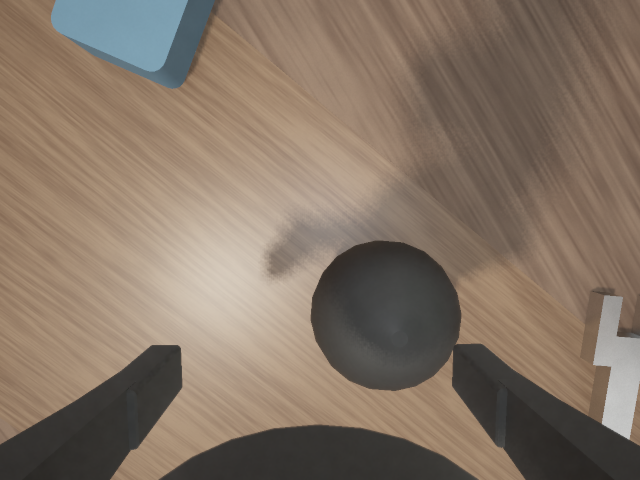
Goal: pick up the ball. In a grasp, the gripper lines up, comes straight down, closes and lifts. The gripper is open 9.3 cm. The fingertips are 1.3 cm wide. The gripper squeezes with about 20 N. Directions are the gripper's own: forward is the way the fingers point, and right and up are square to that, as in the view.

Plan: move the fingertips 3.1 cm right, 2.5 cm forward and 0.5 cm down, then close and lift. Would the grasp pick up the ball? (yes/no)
no

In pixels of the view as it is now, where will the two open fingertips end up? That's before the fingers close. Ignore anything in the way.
(280, 351) and (504, 350)

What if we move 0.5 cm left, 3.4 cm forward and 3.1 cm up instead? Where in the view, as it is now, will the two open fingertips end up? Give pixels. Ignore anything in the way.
(197, 261) and (414, 261)

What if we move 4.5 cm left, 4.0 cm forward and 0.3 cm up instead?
(114, 323) and (321, 322)

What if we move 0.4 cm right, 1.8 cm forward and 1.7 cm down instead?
(211, 387) and (445, 386)

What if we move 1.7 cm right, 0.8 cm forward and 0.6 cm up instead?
(237, 341) and (491, 340)

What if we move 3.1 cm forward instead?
(209, 335) and (425, 334)

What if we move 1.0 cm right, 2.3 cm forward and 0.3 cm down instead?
(228, 349) and (455, 348)
